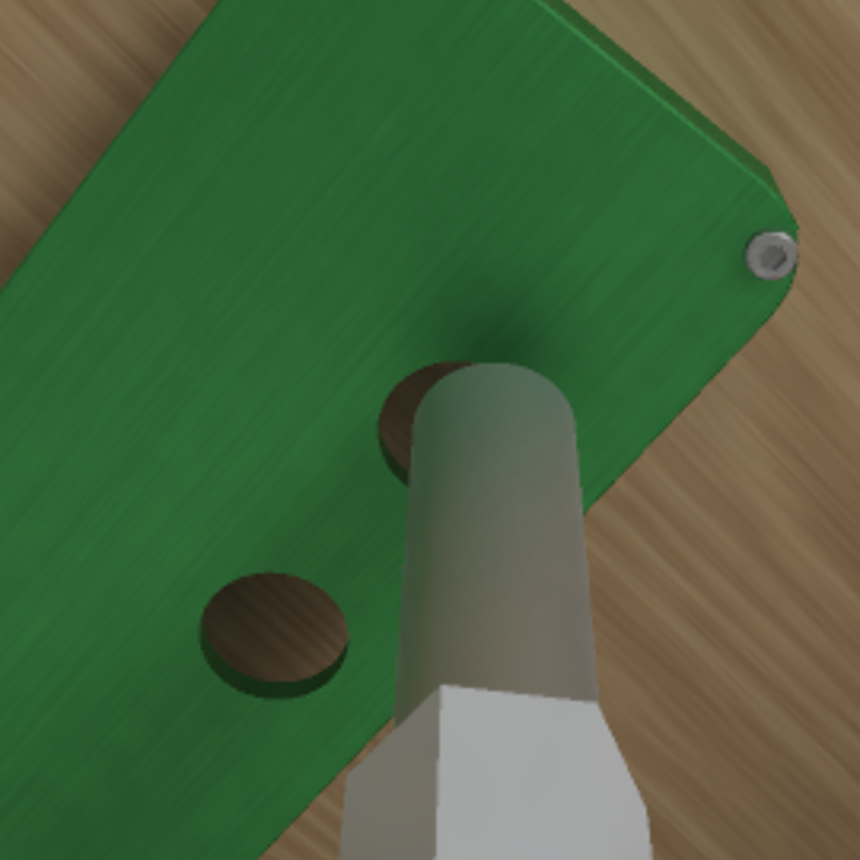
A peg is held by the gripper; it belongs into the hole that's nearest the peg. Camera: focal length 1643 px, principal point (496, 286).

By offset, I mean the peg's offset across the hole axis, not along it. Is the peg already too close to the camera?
Yes
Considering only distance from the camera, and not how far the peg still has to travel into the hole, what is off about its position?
It is too close to the camera
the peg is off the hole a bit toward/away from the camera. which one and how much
toward, 5 mm
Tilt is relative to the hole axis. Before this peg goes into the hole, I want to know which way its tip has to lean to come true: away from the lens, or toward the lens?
Away from the lens
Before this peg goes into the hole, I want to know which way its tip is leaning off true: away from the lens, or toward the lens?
Toward the lens
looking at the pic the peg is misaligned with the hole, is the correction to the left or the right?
to the left
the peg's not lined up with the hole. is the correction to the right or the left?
to the left
